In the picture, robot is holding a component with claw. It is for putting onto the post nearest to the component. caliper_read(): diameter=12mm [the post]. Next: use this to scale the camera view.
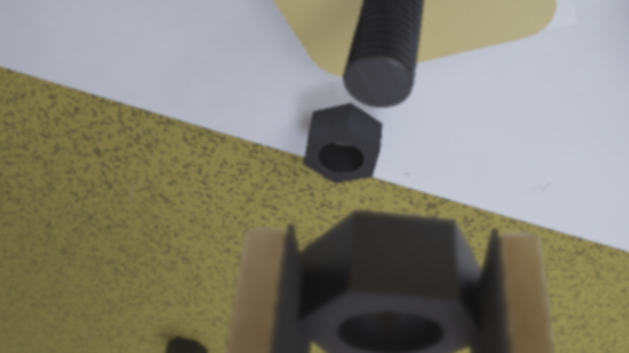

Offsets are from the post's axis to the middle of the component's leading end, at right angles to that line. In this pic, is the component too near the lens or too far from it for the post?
Too near
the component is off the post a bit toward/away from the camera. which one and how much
toward, 4.3 mm
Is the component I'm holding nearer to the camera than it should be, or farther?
It's nearer than it should be.
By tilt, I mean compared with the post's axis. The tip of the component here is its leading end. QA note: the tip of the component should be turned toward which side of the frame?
Right
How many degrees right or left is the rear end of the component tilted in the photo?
6° right.
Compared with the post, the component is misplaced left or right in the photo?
Right
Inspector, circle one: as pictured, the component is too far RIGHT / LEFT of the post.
Right
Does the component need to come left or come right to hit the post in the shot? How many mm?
Left, 5.9 mm
